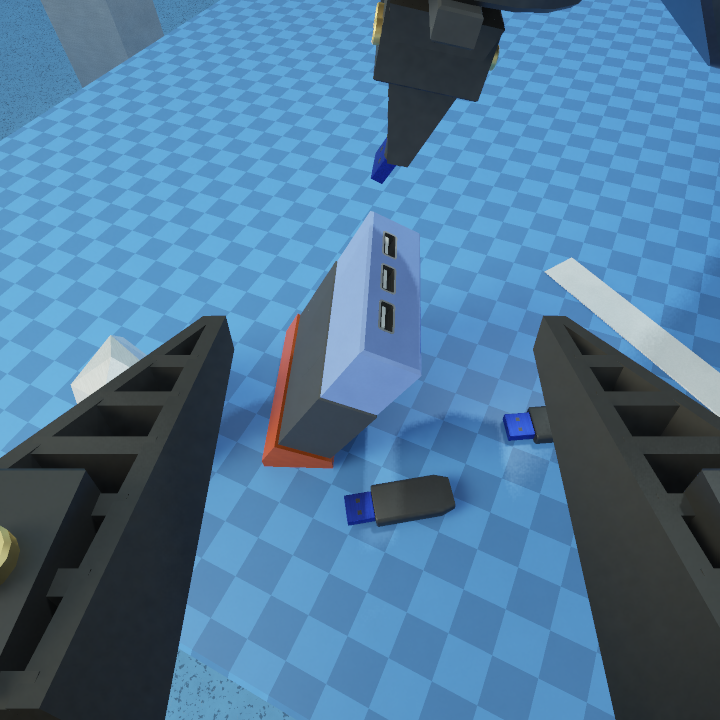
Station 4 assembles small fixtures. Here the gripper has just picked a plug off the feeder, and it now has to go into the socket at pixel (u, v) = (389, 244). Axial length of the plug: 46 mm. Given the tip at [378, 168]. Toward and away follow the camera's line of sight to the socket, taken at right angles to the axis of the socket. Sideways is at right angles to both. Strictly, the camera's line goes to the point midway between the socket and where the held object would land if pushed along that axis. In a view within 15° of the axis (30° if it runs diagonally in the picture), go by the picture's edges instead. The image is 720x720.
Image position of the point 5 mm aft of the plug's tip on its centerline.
[385, 159]
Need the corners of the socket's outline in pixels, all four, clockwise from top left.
[384, 231], [395, 236], [394, 258], [383, 253]
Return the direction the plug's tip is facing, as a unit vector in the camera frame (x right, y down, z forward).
[-0.45, 0.32, 0.83]
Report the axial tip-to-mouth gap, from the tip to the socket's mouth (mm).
28.1 mm
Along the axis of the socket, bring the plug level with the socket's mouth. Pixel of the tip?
[342, 226]
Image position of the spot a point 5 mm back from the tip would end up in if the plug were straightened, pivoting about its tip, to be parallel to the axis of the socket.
[385, 157]
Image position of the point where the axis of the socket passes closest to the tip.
[429, 192]
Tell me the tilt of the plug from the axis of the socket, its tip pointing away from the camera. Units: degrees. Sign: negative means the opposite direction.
11
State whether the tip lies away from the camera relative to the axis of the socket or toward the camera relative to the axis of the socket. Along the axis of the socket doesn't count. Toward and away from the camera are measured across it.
Toward
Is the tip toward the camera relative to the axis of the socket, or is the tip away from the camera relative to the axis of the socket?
Toward
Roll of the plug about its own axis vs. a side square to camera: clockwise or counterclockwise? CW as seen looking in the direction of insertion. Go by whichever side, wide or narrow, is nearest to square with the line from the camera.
Counterclockwise
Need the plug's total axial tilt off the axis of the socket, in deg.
12 degrees
